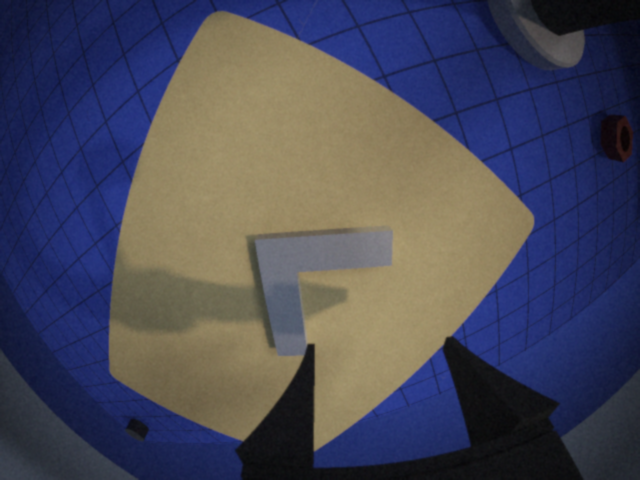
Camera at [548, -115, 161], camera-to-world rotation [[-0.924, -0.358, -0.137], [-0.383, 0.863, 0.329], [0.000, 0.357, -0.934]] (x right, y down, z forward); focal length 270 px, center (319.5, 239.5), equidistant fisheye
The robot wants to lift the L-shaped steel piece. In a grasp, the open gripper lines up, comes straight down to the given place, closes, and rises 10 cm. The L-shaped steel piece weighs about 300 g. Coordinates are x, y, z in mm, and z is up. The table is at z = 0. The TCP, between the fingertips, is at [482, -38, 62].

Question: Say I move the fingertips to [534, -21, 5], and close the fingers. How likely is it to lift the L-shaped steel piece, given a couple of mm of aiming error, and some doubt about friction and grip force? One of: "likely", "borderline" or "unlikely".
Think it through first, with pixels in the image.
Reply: Open fingertips: [236, 283] and [337, 285]
Their height above the table: 5 mm
Way in: clear.
The fingers overlap it by 6 mm from their tips.
Width at the pads: 23 mm
Once gripped, the pads press on it head-on.
Weight: about 300 g
Center of mass: [305, 282], 16 mm horizontally from the middle of where it's gripped
The pads can hold that.
Answer: likely

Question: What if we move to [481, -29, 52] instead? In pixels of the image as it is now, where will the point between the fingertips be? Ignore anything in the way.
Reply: [371, 347]

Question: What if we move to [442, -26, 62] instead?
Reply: [428, 374]

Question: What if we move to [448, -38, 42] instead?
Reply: [423, 337]

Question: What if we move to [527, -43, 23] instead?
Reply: [306, 274]
